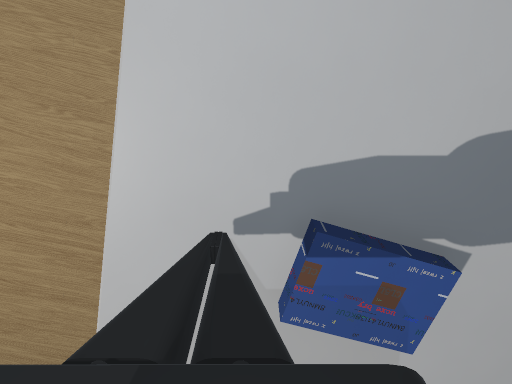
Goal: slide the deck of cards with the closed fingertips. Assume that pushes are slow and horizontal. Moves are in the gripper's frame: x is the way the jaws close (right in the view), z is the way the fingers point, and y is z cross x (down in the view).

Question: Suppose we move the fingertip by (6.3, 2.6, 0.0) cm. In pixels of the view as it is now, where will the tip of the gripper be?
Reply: (327, 279)

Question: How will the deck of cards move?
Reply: It slides along with almost no turn.

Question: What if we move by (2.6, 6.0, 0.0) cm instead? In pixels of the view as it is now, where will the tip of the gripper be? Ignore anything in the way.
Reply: (264, 325)

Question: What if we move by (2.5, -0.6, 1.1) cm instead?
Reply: (263, 222)

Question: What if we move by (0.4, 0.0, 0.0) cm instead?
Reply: (226, 239)
